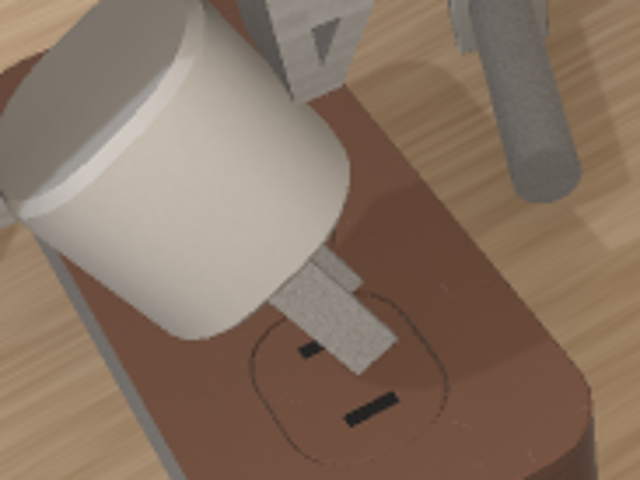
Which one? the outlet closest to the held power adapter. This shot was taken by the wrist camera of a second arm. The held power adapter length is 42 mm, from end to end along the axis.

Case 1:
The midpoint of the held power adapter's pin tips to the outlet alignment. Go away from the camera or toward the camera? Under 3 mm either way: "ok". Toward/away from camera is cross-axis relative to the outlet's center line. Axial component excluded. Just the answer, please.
ok
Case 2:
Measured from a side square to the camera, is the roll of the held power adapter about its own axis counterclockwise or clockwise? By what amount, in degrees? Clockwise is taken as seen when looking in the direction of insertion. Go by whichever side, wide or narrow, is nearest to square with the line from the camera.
11° clockwise
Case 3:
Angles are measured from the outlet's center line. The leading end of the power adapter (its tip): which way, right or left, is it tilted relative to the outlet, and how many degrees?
Right, 26°
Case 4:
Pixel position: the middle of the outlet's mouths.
(347, 374)
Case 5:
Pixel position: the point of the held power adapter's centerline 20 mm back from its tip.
(244, 224)
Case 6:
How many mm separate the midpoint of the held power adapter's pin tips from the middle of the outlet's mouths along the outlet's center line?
7.0 mm
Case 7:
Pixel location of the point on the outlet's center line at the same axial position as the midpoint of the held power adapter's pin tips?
(335, 338)
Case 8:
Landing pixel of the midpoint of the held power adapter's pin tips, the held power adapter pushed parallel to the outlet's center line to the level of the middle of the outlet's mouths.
(371, 362)
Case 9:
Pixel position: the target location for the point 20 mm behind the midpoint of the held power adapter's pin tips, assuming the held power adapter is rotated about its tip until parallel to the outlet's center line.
(322, 202)
